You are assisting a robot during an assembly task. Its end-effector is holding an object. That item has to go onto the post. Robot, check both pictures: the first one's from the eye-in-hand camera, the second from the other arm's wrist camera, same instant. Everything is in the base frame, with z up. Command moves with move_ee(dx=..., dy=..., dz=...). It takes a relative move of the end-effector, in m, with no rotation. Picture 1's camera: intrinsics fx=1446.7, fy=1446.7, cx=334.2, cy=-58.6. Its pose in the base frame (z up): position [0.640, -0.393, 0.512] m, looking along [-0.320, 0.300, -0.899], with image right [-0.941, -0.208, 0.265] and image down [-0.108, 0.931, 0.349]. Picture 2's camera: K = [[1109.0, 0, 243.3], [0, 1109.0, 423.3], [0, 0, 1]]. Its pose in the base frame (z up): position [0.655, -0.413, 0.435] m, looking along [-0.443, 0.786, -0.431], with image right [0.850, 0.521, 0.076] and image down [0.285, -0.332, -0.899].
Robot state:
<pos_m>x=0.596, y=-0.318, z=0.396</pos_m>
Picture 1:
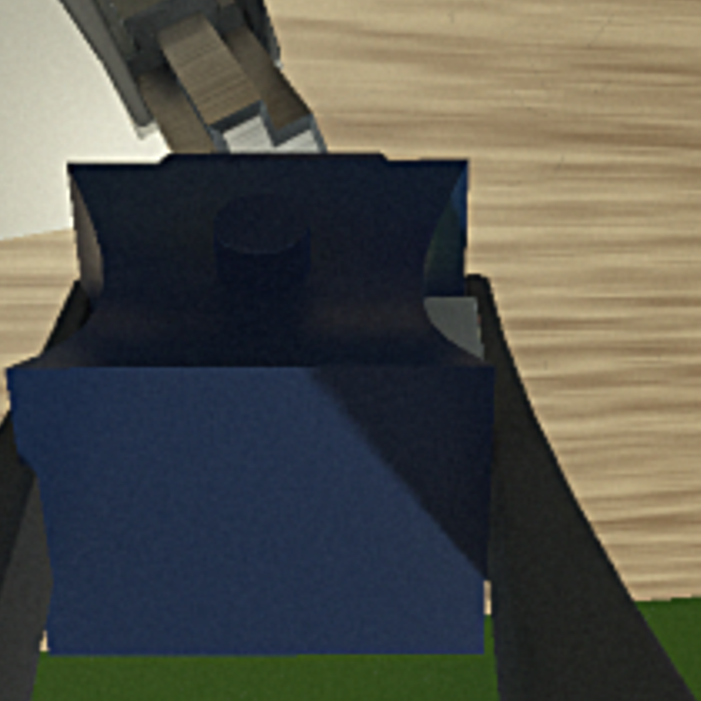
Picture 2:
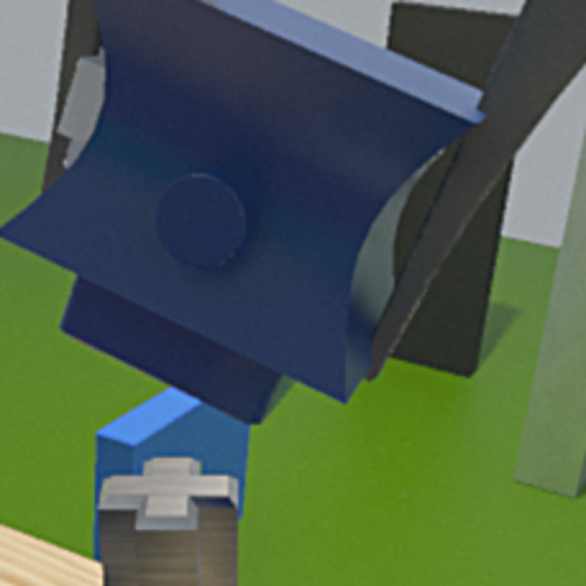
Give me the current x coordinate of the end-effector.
0.596

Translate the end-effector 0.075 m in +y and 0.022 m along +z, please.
move_ee(dx=0.000, dy=0.075, dz=0.022)

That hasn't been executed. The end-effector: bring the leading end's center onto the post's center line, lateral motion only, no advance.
move_ee(dx=-0.004, dy=0.001, dz=0.000)
